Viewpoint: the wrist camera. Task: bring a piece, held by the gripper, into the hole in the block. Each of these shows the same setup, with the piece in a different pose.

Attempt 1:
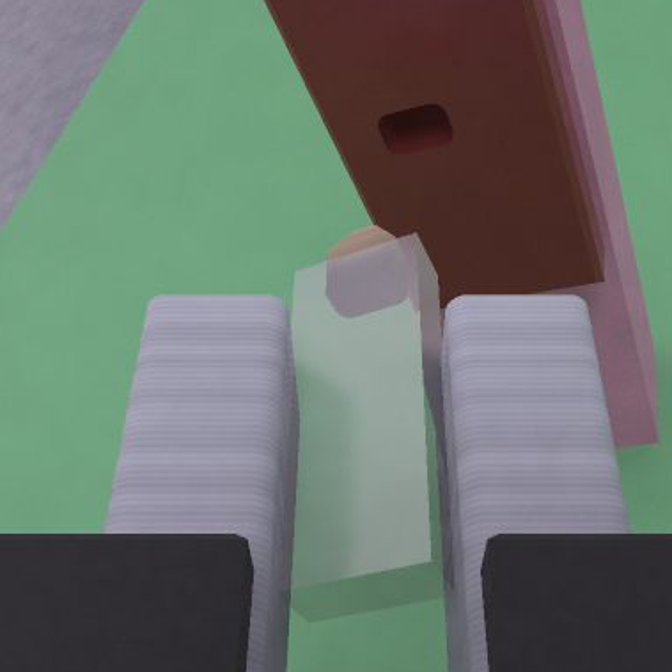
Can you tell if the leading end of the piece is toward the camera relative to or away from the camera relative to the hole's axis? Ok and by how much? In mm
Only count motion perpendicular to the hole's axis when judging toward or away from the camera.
Away, 2 mm
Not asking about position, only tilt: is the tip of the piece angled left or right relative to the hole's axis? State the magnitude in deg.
Left, 7.8°
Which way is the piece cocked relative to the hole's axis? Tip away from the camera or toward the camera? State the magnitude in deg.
Away, 2.1°
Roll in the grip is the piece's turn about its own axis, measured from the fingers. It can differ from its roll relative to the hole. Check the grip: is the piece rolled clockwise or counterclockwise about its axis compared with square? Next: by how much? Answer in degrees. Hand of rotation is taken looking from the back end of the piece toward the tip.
Counterclockwise, 23.3°
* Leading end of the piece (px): [366, 236]
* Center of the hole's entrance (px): [415, 130]
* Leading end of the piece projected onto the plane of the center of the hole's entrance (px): [386, 139]

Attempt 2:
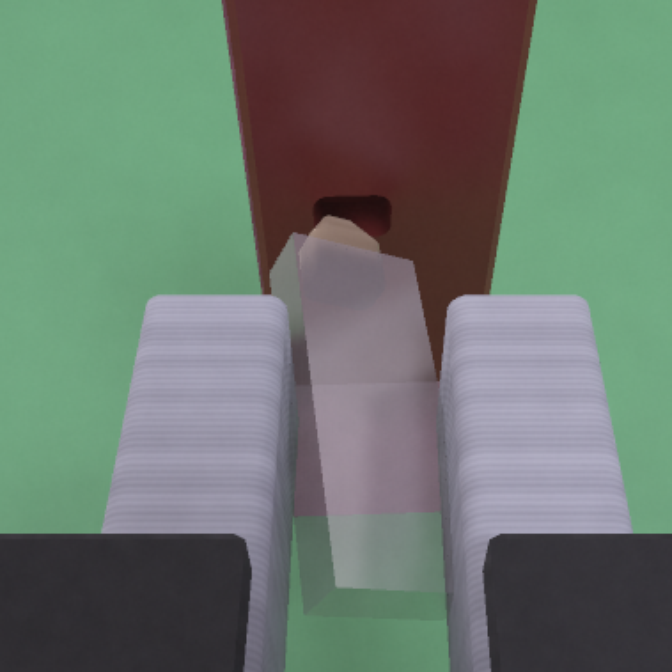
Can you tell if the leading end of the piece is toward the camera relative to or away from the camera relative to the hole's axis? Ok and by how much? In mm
0 mm
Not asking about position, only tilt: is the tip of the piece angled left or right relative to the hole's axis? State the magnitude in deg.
Left, 5.3°
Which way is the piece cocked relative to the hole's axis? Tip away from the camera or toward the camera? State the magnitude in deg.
Toward, 4.3°
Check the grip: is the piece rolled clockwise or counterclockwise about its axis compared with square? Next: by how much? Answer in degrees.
Clockwise, 26.6°
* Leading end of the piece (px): [335, 225]
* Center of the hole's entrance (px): [352, 217]
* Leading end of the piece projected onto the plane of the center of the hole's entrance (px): [335, 216]
